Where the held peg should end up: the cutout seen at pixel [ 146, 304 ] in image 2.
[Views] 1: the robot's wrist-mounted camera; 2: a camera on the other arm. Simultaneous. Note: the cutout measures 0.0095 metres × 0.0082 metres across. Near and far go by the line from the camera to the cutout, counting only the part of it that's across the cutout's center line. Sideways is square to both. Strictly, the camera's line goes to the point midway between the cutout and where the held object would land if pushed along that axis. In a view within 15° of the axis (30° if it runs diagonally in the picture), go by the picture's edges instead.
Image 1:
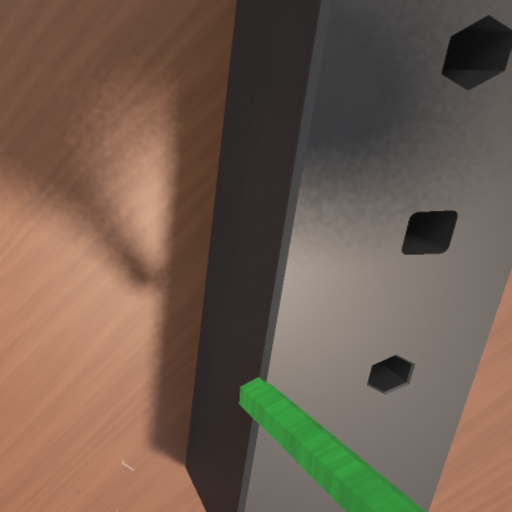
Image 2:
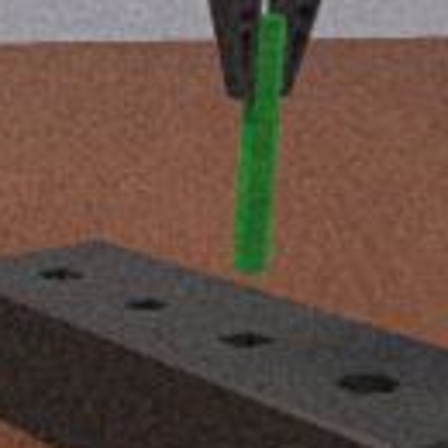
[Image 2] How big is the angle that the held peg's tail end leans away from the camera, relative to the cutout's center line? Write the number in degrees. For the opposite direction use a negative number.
-9
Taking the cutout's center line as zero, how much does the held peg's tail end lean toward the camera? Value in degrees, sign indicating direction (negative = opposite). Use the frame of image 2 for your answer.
9
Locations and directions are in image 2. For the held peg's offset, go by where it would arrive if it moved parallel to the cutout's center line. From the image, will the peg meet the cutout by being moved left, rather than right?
Yes
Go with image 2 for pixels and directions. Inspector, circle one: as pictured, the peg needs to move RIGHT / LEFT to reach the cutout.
Left
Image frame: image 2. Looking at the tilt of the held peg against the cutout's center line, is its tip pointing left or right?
Left
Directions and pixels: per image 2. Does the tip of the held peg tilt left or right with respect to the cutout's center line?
Left
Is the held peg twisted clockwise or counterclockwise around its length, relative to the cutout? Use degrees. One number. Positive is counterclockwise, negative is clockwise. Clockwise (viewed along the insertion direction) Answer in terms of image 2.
-2
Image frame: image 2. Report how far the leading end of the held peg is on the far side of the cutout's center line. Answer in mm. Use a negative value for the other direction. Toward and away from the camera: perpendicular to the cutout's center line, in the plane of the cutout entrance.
19.4
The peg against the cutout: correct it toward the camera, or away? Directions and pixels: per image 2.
toward the camera
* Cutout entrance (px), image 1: (390, 374)
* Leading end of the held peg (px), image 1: (256, 395)
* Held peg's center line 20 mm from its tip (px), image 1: (327, 460)
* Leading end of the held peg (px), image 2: (250, 268)
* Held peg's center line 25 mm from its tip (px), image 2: (257, 160)
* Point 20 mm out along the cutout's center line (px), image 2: (145, 209)
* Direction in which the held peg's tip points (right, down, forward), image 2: [-0.03, 0.96, 0.27]
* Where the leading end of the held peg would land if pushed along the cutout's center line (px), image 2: (250, 280)
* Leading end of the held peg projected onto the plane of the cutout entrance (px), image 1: (249, 386)
